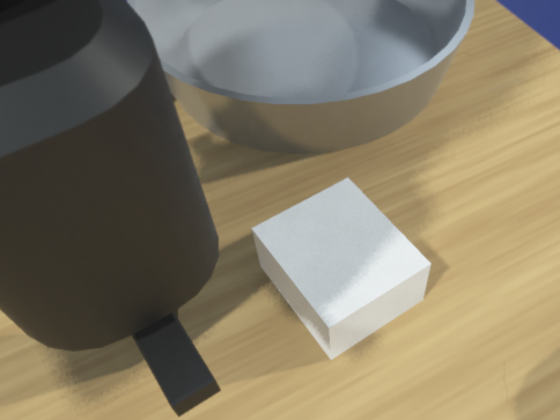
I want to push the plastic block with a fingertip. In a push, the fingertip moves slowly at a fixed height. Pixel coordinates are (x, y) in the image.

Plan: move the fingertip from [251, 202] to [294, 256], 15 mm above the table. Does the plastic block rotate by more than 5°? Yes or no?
Yes
